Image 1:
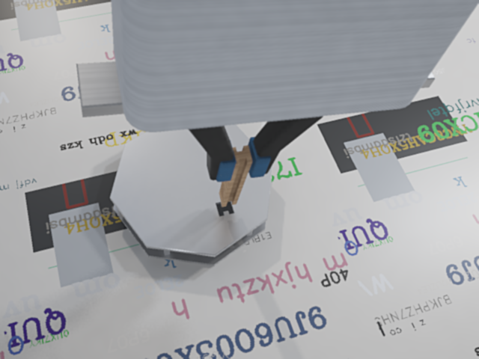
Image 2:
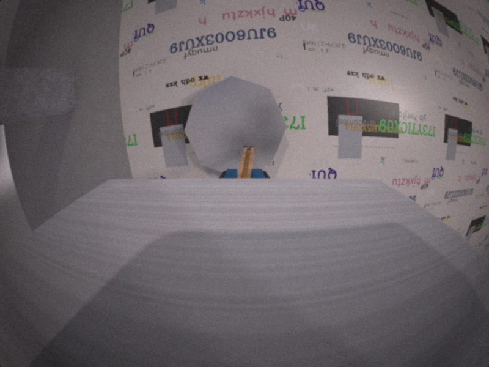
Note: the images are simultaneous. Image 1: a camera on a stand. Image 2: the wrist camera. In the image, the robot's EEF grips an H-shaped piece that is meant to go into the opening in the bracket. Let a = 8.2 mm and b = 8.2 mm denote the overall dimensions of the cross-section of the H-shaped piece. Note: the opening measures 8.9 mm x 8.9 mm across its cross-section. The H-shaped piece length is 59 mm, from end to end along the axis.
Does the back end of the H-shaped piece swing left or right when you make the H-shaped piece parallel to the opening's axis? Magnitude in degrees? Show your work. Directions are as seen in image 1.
Tip at [227, 198]
50 mm back along its center line: [238, 162]
If it were straight, that would be at [232, 147]
The difference has a component of 7.8 px right
At about 2.15 px/mm, that's 7.8 / 2.15 = 3.6 mm
Its back end leans asin(3.6 / 50) = 4° that way, so its tip points left
Final answer: Left, 4 deg
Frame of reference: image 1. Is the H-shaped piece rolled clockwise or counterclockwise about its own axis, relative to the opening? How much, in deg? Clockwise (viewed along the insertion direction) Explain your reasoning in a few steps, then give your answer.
Across its tip, its midline runs from [220, 199] to [234, 197]
Matched to the opening, that would run from [220, 200] to [234, 197]
So it's rolled about 2° clockwise
Final answer: Clockwise, 2 deg
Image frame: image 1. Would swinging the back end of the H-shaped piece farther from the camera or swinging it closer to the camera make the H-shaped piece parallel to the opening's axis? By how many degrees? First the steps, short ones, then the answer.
If it were straight, the H-shaped piece would be seen about 29° from end-on
It's seen about 20° from end-on
Its back end leans 29 - 20 = 9° closer to the camera, so its tip points farther from the camera
Final answer: Farther, 9 deg
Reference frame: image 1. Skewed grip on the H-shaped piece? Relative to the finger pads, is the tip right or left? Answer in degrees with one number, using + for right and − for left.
4
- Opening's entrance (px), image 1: [224, 208]
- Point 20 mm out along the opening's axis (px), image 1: [226, 190]
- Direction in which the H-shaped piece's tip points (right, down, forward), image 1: [-0.12, 0.37, 0.92]
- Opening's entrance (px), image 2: [248, 150]
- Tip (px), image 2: [249, 152]
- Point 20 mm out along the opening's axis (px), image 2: [246, 155]
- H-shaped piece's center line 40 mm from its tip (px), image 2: [245, 172]
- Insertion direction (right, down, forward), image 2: [0.10, -0.34, 0.93]
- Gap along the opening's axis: 9.3 mm
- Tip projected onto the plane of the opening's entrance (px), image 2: [249, 150]
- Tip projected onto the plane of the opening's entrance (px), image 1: [226, 206]
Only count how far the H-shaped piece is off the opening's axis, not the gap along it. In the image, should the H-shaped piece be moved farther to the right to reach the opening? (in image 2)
No
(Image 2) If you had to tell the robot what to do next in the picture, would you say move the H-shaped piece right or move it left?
I'd say move it left.
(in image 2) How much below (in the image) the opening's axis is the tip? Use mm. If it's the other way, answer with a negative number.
-0.8
